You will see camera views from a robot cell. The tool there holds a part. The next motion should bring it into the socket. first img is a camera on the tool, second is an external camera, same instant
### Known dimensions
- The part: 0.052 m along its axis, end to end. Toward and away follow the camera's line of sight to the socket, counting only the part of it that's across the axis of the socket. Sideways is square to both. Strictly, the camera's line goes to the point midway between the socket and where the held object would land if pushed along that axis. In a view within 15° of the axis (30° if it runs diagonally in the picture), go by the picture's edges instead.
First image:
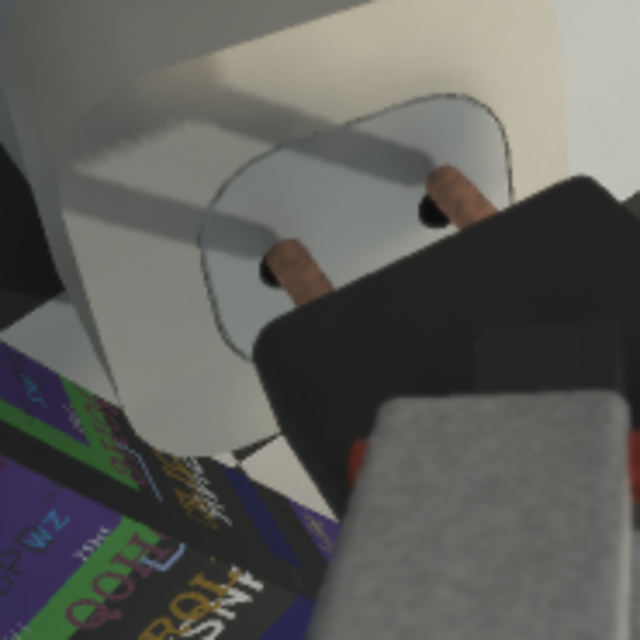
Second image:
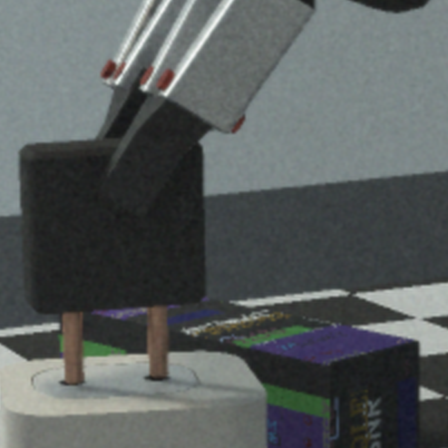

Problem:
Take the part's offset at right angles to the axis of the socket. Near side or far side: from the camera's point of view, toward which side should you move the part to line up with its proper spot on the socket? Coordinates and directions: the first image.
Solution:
Far side

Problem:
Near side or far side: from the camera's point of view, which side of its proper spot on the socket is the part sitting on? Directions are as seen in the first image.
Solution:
Near side

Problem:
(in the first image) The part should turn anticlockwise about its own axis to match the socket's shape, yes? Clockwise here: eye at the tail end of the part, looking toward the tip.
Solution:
no

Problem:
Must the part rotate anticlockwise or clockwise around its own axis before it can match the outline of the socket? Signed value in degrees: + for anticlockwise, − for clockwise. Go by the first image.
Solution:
-5
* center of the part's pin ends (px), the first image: (363, 216)
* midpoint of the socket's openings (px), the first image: (365, 235)
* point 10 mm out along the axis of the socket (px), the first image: (405, 284)
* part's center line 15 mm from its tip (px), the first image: (426, 291)
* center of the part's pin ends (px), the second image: (116, 379)
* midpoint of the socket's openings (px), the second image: (114, 379)
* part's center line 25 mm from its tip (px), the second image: (113, 268)
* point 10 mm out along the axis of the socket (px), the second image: (113, 336)
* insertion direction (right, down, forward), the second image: [0.05, 0.97, 0.23]
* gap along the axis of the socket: 1 mm
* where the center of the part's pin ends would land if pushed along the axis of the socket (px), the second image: (117, 383)
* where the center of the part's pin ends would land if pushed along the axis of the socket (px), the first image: (359, 211)
